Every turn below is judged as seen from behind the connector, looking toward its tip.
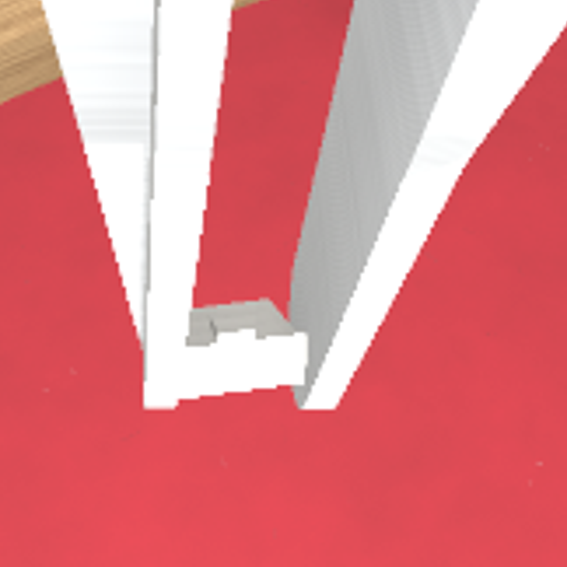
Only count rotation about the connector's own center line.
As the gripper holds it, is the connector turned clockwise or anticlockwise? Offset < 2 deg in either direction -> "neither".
Anticlockwise
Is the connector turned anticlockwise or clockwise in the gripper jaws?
Anticlockwise
